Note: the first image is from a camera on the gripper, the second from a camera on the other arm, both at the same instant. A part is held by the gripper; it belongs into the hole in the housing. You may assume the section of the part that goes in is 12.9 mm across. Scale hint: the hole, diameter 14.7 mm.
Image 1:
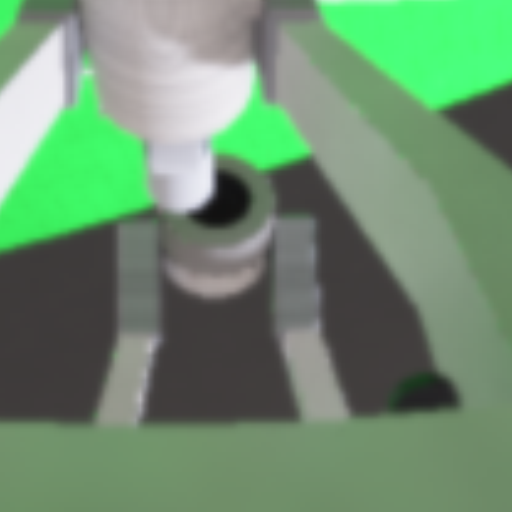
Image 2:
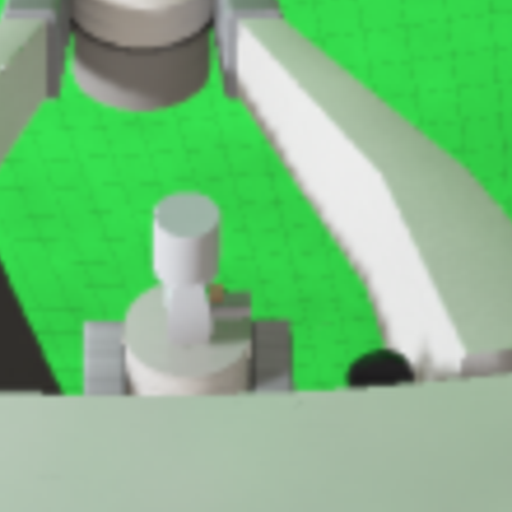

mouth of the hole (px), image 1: [216, 198]
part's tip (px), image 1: [179, 183]
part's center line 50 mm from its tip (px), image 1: [168, 20]
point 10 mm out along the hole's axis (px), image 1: [218, 173]
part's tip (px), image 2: [186, 214]
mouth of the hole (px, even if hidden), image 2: [141, 67]
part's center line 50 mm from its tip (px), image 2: [188, 367]
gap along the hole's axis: 26.3 mm
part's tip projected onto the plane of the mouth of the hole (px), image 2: [191, 112]
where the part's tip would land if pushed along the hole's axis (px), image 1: [178, 249]
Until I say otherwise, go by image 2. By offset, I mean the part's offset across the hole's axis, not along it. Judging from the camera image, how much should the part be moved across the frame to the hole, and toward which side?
9.0 mm toward the left
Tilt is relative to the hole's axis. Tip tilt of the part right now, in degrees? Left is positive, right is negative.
+2°
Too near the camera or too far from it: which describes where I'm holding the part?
Too near the camera.
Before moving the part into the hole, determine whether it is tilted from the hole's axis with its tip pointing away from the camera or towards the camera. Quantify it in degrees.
away, 1°
